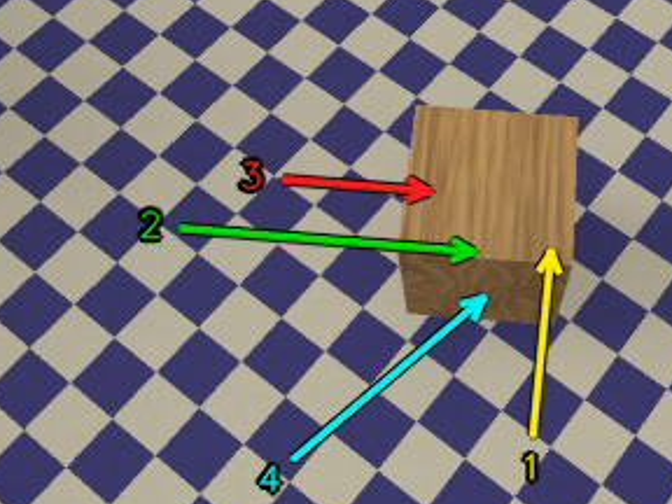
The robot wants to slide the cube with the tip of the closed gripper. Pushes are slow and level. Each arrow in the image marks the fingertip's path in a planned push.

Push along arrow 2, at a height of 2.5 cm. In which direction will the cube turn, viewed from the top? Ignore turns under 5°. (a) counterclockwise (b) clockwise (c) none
a
